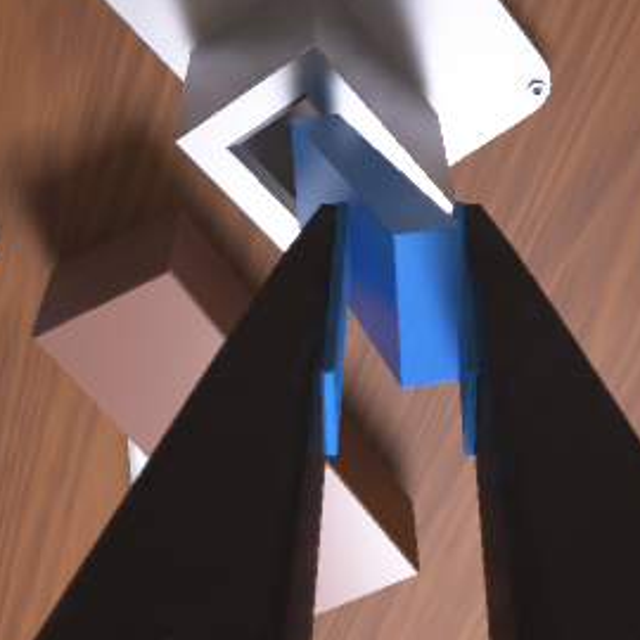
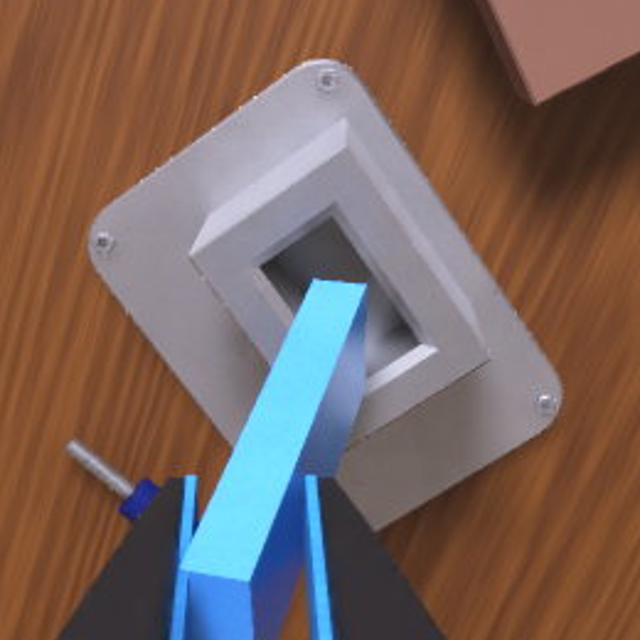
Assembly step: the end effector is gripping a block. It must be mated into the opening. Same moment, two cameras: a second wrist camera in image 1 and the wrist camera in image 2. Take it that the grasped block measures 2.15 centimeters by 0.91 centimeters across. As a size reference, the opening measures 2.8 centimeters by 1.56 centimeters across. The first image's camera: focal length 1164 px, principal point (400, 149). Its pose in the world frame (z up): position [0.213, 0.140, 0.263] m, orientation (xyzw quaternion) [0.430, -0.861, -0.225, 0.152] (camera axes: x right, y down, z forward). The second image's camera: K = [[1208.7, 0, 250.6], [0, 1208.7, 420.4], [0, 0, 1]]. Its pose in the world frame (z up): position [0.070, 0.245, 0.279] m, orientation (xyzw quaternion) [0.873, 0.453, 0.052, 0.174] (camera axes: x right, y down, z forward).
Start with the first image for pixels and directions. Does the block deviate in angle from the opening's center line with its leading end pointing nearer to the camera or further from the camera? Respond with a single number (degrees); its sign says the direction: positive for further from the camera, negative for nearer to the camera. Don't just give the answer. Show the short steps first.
Leading end at (318, 171)
50 mm back along its center line: (388, 256)
If it were straight, that would be at (320, 348)
The difference has a component of 77.0 px nearer to the camera
At about 5.26 px/mm, that's 77.0 / 5.26 = 14.6 mm
Its tail end leans asin(14.6 / 50) = 17° that way, so its leading end points further from the camera
Final answer: +17

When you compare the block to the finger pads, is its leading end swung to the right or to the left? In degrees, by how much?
16 degrees left

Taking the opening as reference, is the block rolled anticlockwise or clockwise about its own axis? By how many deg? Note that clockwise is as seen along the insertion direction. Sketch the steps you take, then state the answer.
Across its leading end, its midline runs from (294, 174) to (341, 168)
Matched to the opening, that would run from (300, 187) to (336, 155)
So it's rolled about 36° clockwise
Final answer: 36 degrees clockwise

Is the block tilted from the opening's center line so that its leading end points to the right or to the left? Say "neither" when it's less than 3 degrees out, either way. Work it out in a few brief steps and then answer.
Leading end at (318, 171)
50 mm back along its center line: (388, 256)
If it were straight, that would be at (320, 348)
The difference has a component of 68.0 px to the right
At about 6.7 px/mm, that's 68.0 / 6.7 = 10.1 mm
Its tail end leans asin(10.1 / 50) = 12° that way, so its leading end points to the left
Final answer: Left

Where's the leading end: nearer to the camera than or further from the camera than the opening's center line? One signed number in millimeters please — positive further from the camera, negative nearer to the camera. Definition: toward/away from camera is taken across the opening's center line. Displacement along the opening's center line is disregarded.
-3.7

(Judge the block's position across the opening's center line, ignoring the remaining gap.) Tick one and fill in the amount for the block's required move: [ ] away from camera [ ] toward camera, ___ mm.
Away from camera, 3.7 mm
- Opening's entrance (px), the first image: (318, 176)
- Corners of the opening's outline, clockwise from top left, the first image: (240, 148), (305, 104), (394, 202), (331, 243)
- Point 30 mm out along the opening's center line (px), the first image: (320, 270)
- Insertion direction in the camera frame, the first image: [-0.07, -0.52, 0.85]
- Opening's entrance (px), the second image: (340, 308)
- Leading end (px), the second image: (340, 335)
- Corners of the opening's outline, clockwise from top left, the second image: (258, 269), (332, 217), (422, 347), (348, 394)
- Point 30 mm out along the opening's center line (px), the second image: (341, 360)
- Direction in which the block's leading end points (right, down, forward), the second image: [0.27, -0.59, 0.76]
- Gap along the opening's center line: 4.2 mm
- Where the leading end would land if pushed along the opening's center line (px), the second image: (340, 328)
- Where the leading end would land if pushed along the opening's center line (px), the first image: (318, 159)

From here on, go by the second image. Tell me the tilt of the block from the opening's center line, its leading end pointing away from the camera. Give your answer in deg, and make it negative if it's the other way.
-17

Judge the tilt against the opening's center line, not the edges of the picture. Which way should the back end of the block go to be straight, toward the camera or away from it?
Toward the camera, by 17°.

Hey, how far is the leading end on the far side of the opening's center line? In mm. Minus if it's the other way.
+3.7

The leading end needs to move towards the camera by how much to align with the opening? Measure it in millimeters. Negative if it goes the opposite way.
+3.7
